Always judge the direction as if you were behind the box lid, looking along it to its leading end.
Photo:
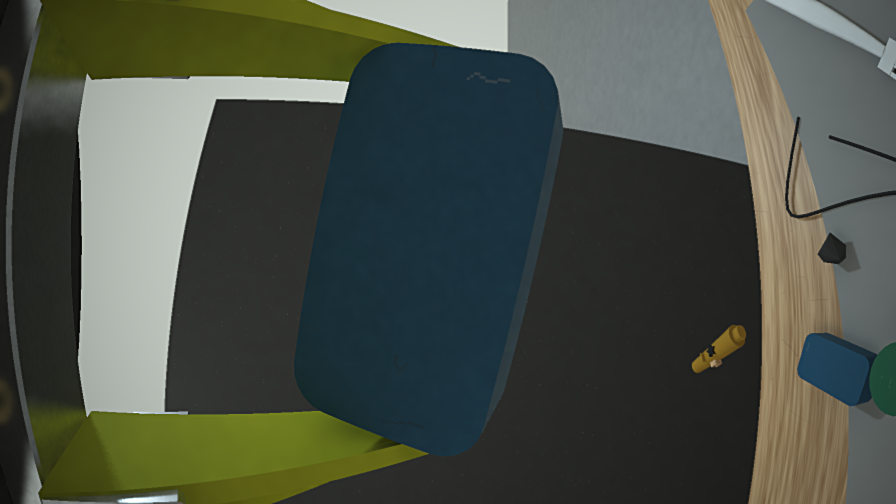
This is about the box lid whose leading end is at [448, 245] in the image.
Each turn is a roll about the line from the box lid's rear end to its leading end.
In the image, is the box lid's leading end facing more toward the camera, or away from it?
away

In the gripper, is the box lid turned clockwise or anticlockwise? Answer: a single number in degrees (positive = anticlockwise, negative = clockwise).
-13
